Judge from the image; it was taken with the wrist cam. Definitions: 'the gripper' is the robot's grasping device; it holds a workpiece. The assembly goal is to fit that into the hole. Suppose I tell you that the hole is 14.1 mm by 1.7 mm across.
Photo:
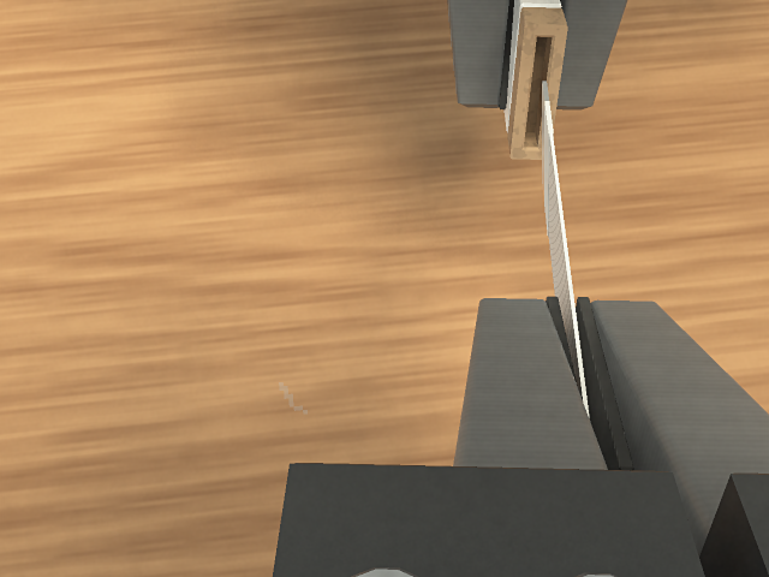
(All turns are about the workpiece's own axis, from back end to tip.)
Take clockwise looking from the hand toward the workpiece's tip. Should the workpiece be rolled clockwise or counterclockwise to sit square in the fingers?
clockwise
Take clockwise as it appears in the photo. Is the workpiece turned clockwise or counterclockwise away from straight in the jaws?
counterclockwise
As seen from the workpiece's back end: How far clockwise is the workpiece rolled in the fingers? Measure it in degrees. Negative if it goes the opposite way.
-7
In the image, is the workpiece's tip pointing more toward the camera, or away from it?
away
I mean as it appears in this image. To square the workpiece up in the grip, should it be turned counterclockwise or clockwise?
clockwise
